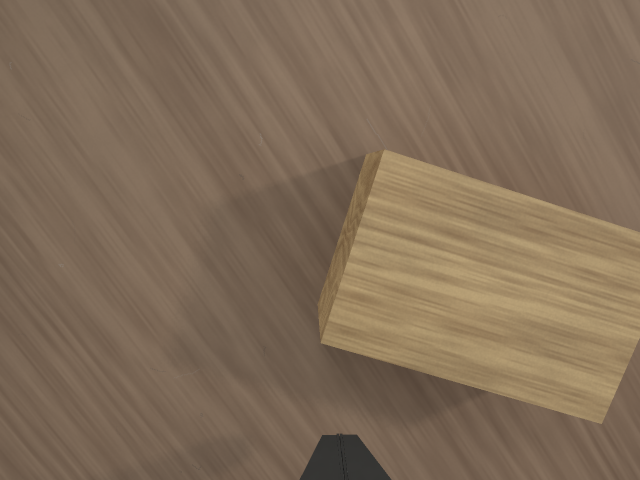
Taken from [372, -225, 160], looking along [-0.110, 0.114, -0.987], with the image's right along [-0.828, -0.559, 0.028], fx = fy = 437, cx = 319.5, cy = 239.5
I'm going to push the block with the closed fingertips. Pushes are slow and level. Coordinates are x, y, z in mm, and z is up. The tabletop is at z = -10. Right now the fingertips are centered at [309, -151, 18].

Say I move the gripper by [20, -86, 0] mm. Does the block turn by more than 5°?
Yes.

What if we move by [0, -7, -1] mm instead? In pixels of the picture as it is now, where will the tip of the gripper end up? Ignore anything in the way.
[349, 429]

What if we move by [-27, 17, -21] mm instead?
[366, 478]

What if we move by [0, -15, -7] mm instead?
[361, 402]

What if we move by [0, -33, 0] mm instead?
[392, 372]
